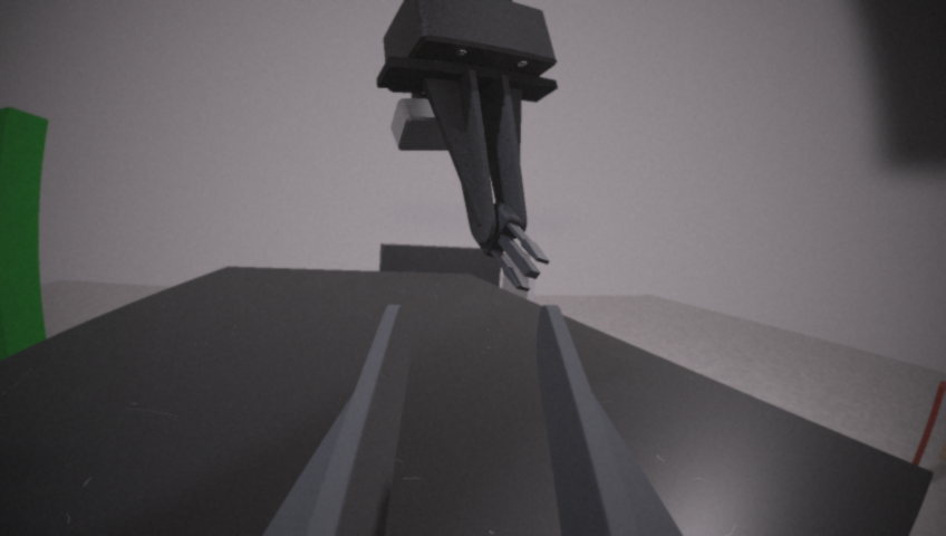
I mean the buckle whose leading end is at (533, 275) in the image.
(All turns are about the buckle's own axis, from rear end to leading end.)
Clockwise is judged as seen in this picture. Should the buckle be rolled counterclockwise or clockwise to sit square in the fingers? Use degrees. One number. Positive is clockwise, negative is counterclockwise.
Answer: -20

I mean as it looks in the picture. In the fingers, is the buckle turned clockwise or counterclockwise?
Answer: clockwise

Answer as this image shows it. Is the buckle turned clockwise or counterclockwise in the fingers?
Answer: clockwise

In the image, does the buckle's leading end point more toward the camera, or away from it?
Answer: toward

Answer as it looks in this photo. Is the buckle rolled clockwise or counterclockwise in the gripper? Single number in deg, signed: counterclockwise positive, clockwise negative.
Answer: -20
